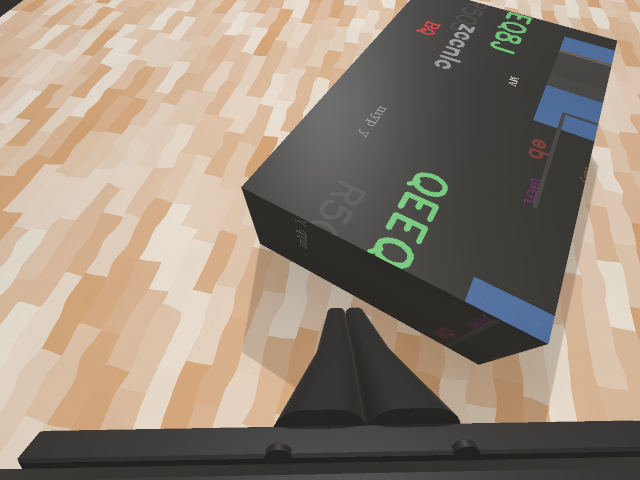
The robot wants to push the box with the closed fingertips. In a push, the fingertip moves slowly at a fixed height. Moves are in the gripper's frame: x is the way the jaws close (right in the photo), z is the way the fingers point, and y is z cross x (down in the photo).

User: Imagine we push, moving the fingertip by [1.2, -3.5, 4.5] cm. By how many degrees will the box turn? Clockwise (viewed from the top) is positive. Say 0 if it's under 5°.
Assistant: 7

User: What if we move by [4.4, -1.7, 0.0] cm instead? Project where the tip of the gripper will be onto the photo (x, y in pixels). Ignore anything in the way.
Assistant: [482, 272]

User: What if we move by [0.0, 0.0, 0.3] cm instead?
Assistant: [344, 311]
